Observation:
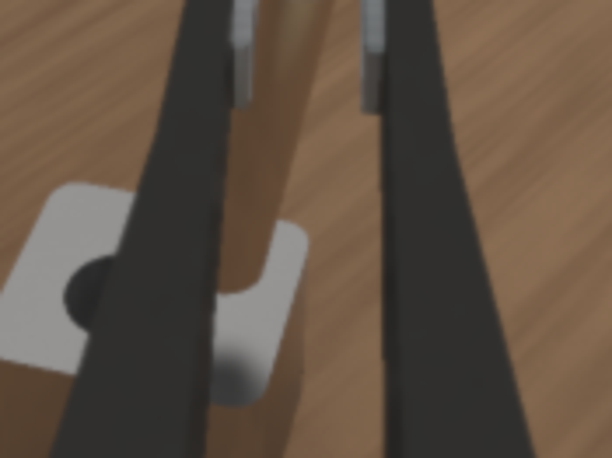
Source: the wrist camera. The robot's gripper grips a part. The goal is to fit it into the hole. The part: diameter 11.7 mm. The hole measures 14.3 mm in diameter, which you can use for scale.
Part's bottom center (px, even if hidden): (214, 265)
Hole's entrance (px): (120, 294)
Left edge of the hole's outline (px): (63, 296)
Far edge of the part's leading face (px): (212, 238)
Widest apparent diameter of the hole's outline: 114 px
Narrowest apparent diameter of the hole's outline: 85 px
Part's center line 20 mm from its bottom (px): (246, 136)
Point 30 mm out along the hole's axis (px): (112, 111)
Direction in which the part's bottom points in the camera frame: [-0.19, 0.86, 0.48]
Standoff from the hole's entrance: 1.0 cm
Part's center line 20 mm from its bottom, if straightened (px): (214, 139)
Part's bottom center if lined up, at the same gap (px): (117, 235)
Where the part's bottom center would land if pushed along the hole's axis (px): (214, 325)

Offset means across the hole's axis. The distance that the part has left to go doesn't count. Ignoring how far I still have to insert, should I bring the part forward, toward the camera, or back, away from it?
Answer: I should bring it back.

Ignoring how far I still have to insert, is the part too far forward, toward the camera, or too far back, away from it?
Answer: It's too far forward.

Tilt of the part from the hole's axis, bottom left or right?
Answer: Left

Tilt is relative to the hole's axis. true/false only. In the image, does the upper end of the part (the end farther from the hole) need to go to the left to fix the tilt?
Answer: true

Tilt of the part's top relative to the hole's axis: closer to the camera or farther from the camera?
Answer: Farther

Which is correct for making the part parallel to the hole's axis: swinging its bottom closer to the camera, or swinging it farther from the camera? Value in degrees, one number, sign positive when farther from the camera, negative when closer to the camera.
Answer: 2
